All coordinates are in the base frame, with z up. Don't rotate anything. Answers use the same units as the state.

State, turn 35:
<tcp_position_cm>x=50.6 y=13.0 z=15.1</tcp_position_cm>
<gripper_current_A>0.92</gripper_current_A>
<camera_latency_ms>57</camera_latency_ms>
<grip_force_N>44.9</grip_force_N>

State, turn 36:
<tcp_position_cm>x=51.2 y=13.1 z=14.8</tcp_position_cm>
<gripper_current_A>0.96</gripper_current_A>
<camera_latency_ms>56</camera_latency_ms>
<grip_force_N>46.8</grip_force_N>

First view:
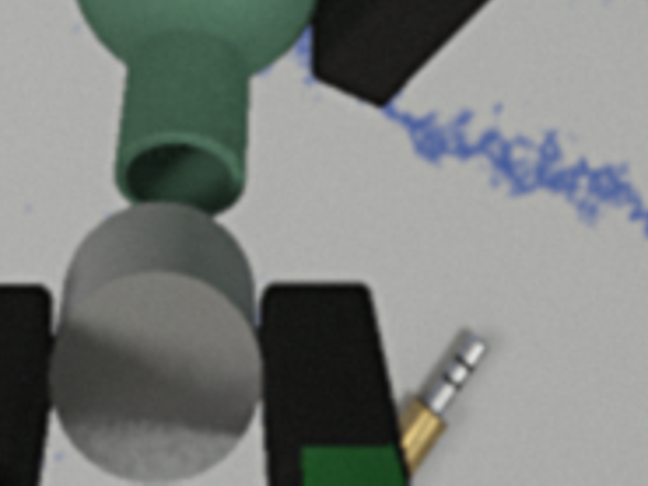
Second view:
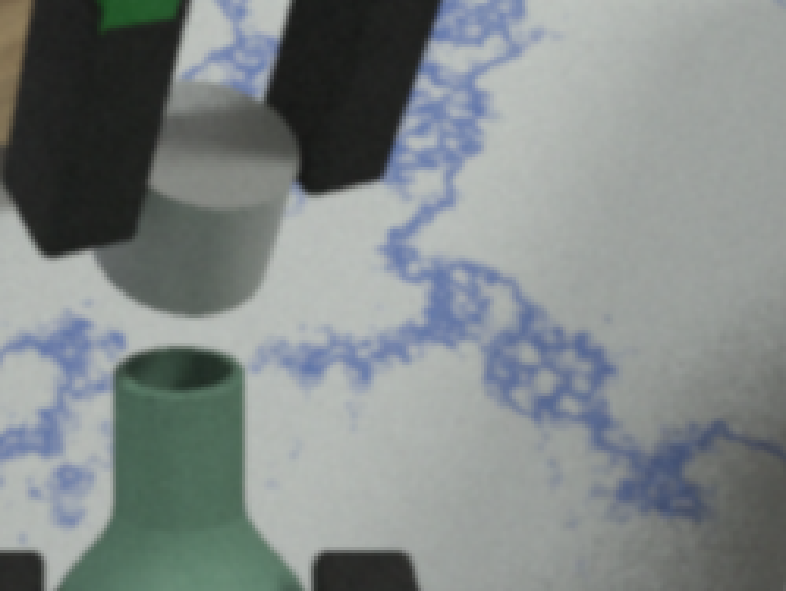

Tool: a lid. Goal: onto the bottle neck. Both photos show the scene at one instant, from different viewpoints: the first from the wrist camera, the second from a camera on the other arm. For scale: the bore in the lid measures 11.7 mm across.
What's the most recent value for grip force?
46.8 N
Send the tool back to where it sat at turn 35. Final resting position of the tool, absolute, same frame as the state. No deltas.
x=50.6 y=13.0 z=15.1
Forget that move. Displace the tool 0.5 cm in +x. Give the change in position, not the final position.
x=0.5 y=0.0 z=0.0
